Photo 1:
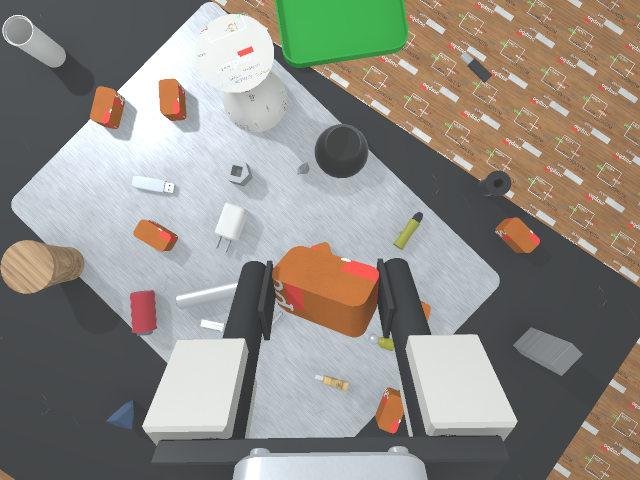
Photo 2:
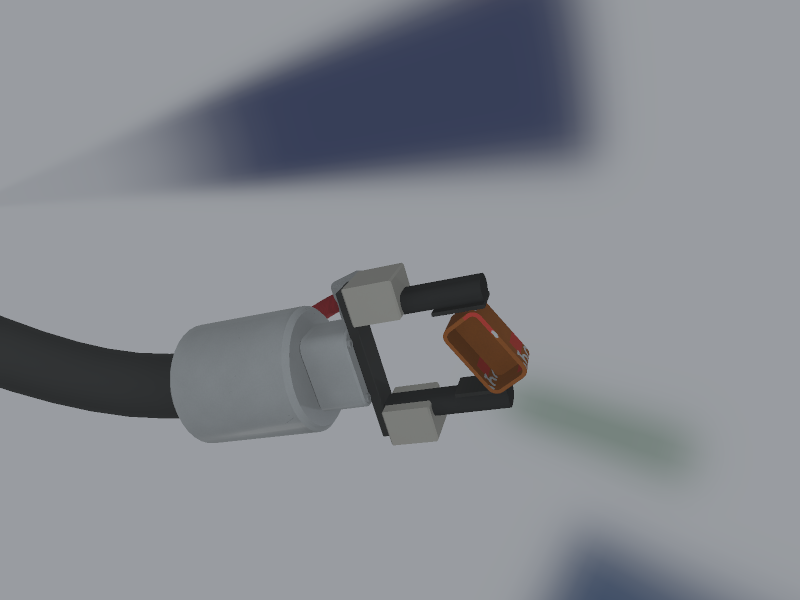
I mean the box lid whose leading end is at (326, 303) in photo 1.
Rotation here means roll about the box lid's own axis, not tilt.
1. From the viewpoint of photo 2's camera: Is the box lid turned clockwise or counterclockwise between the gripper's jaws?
counterclockwise

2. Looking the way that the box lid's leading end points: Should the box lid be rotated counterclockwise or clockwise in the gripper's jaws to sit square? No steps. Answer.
counterclockwise

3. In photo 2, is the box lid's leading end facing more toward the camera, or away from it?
toward
